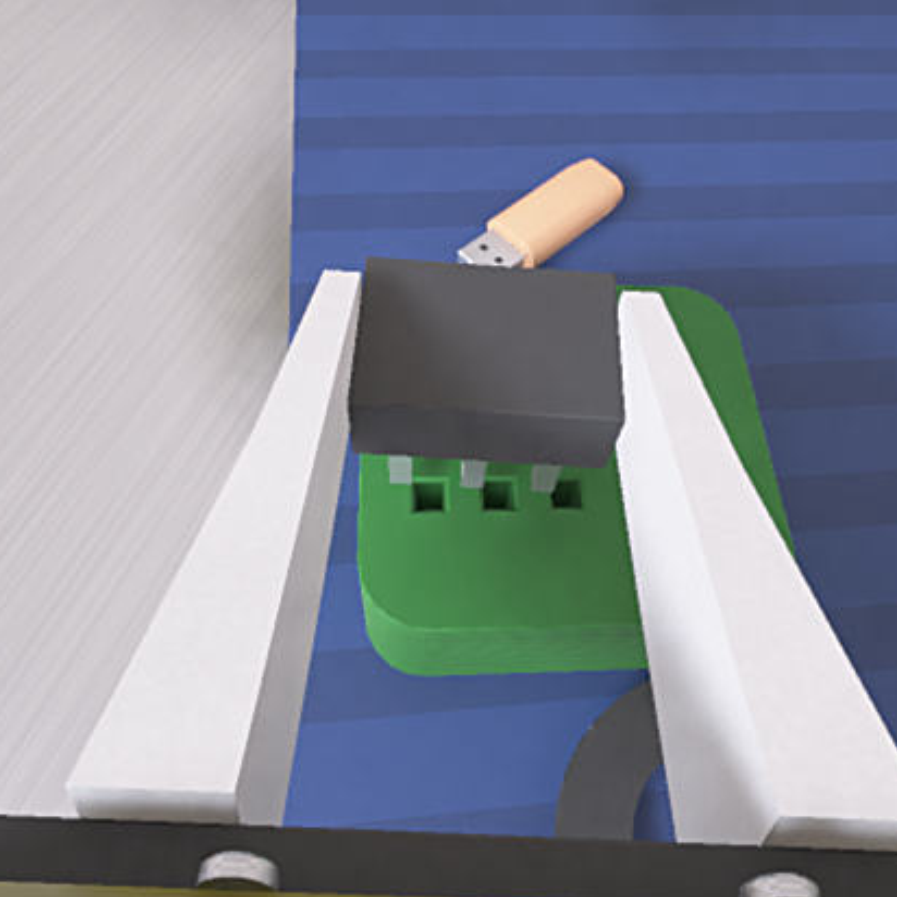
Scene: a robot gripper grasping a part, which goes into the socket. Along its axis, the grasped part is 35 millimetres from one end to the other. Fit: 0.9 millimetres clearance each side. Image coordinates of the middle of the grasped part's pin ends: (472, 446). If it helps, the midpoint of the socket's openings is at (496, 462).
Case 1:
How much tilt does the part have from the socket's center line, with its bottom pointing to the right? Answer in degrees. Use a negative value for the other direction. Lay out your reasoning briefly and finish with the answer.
Bottom at (472, 446)
30 mm back along its center line: (487, 351)
If it were straight, that would be at (487, 351)
The difference has a component of 0.0 px to the left
At about 6.94 px/mm, that's 0.0 / 6.94 = 0.0 mm
Its upper end leans asin(0.0 / 30) = 0° that way
=> 0

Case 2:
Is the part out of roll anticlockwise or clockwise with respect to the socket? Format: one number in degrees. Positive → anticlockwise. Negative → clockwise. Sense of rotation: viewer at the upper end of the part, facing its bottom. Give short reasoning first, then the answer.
Across its bottom, its midline runs from (393, 441) to (551, 451)
Matched to the socket, that would run from (393, 447) to (551, 445)
So it's rolled about 5° clockwise
=> -5

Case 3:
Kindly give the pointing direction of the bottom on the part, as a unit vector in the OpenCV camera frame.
[-0.07, 0.54, 0.84]

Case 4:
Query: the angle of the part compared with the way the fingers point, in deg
70°

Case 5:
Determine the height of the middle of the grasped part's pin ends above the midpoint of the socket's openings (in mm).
4.7 mm

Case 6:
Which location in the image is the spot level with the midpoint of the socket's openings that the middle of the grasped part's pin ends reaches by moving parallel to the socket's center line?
(471, 458)
